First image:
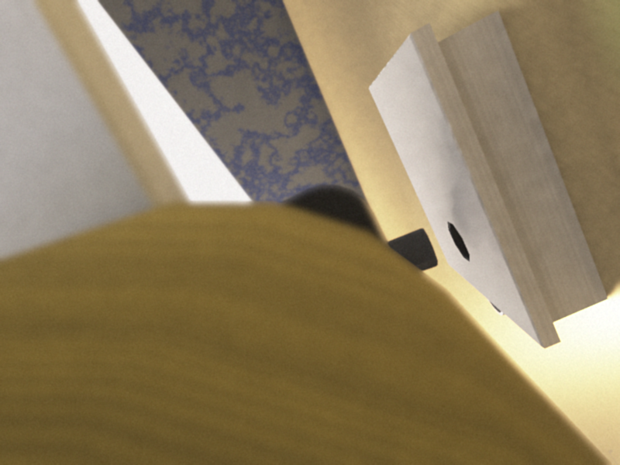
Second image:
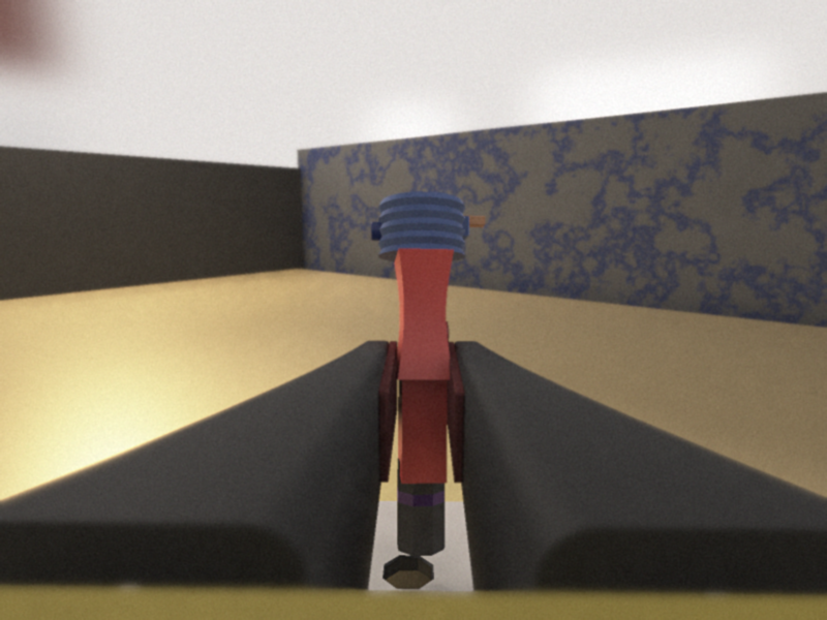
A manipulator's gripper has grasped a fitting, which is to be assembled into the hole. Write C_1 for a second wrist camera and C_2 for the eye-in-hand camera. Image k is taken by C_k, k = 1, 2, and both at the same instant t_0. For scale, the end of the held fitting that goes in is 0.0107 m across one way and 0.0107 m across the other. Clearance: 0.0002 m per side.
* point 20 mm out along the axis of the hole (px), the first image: [393, 271]
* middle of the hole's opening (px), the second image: [408, 571]
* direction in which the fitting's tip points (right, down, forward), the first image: [0.86, -0.37, -0.35]
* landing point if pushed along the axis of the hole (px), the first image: [456, 234]
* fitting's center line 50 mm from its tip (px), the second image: [421, 329]
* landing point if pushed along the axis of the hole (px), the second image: [420, 577]
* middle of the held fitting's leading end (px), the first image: [430, 246]
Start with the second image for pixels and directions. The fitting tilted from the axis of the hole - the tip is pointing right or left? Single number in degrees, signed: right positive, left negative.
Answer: 0
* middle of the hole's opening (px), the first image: [458, 241]
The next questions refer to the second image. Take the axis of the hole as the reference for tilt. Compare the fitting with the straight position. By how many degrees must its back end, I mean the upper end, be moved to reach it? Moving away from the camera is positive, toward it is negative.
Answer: -14°
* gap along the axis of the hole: 7.8 mm
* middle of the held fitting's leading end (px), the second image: [420, 546]
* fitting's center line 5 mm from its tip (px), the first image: [413, 252]
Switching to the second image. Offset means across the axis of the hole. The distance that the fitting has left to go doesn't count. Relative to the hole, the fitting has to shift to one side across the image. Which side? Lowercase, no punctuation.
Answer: left
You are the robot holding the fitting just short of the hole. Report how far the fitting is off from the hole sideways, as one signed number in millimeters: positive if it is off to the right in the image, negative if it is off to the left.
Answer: +2.8 mm
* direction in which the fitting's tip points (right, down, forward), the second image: [-0.01, 1.00, -0.06]
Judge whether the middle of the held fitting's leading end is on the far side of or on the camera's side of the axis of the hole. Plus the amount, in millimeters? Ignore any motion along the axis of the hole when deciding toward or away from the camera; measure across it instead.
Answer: camera's side, 2.0 mm
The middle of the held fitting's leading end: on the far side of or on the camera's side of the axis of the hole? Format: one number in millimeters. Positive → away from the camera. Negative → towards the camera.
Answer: -2.0
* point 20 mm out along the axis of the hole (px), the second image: [408, 493]
